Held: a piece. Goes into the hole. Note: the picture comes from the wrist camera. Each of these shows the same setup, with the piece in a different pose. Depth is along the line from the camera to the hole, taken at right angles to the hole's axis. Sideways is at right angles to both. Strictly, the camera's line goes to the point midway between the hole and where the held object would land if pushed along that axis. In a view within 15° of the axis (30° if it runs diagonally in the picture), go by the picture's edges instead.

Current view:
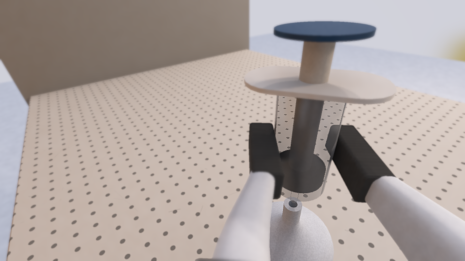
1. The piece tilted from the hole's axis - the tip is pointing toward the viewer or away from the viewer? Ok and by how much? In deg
0°
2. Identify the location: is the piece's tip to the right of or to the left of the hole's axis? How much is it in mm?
Right, 0.1 mm
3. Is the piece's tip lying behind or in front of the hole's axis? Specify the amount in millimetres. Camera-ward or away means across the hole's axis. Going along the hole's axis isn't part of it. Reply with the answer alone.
In front, 0.2 mm
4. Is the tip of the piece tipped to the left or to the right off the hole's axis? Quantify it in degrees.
0°
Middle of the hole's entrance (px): (293, 203)
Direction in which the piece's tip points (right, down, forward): [0.04, 0.84, 0.54]
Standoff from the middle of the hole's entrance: 2.8 mm

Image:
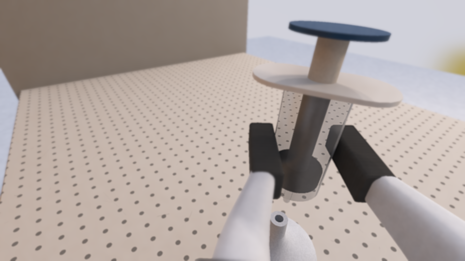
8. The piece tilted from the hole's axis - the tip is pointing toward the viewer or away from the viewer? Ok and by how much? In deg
Toward, 1°
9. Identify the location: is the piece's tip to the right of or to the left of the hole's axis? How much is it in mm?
Right, 1.6 mm
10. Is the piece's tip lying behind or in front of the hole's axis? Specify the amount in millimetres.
Behind, 2.7 mm
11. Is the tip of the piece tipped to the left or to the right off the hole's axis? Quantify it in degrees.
Left, 3°
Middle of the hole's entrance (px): (279, 218)
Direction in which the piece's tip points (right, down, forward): [-0.07, 0.84, 0.53]
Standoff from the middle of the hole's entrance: 10.4 mm

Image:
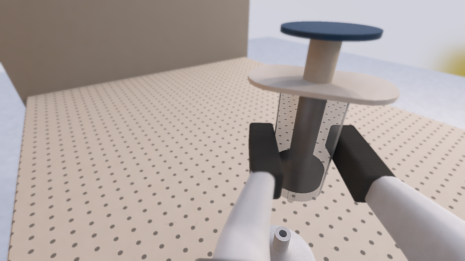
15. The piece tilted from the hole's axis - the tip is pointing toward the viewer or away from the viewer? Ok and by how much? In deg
0°
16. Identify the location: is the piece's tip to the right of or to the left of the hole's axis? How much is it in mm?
0.0 mm
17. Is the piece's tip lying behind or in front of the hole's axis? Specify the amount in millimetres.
0.0 mm
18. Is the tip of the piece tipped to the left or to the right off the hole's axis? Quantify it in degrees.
0°
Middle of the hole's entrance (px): (282, 233)
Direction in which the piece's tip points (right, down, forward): [-0.01, 0.84, 0.54]
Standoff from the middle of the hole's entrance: 25.5 mm

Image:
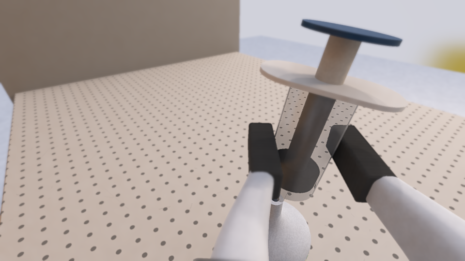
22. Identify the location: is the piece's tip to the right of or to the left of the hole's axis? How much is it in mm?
Right, 2.4 mm
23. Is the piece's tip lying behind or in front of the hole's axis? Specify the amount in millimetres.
In front, 9.3 mm
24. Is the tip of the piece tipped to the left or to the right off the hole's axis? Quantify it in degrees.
Left, 9°
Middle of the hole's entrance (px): (275, 198)
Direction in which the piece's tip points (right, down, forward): [-0.15, 0.83, 0.53]
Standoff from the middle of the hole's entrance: 10.7 mm

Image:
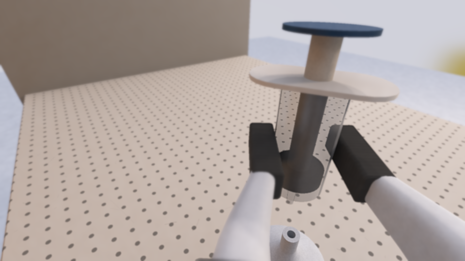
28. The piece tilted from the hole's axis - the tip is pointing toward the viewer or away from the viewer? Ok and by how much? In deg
Toward, 2°
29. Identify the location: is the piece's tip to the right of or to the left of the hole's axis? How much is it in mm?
Left, 4.0 mm
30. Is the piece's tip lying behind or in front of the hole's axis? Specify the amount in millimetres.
Behind, 2.2 mm
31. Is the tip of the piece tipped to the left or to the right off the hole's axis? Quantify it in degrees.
0°
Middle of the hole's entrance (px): (291, 234)
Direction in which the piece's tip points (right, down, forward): [-0.03, 0.86, 0.51]
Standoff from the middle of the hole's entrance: 18.9 mm

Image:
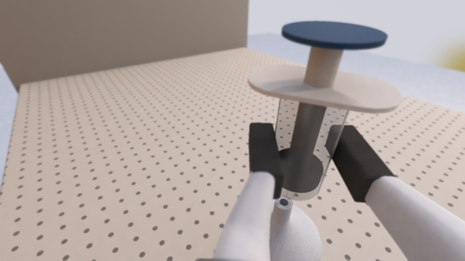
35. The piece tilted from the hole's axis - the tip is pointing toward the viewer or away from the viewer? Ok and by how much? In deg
Away, 3°
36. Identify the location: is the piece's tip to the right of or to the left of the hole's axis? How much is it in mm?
Right, 1.9 mm
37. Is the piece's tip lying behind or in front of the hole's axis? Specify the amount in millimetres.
Behind, 1.9 mm
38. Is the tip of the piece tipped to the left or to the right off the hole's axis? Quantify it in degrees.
Left, 1°
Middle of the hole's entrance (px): (283, 202)
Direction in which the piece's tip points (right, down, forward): [0.00, 0.81, 0.59]
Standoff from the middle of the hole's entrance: 2.2 mm

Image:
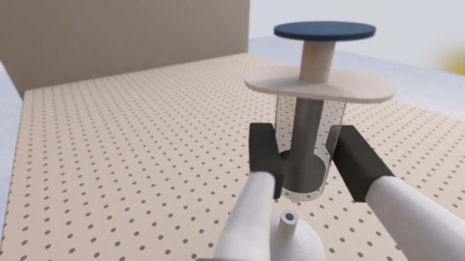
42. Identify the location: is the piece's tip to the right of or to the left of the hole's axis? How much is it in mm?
Right, 0.1 mm
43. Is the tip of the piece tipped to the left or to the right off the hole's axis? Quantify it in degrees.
Right, 3°
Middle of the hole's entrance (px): (289, 216)
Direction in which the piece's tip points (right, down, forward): [0.04, 0.84, 0.53]
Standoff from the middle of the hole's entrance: 11.7 mm

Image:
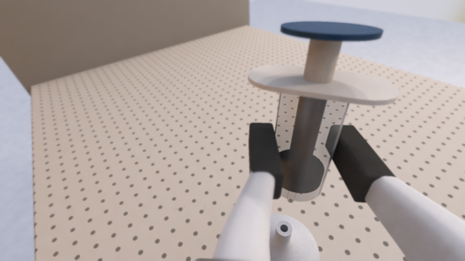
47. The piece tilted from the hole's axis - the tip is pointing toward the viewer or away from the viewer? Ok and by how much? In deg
Toward, 9°
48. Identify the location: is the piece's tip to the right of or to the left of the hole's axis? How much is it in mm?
Right, 0.4 mm
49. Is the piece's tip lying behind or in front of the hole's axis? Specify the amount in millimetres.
Behind, 1.2 mm
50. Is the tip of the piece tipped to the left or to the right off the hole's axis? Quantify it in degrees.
Left, 1°
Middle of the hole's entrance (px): (284, 228)
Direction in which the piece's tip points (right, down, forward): [-0.01, 0.84, 0.54]
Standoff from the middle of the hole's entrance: 24.5 mm
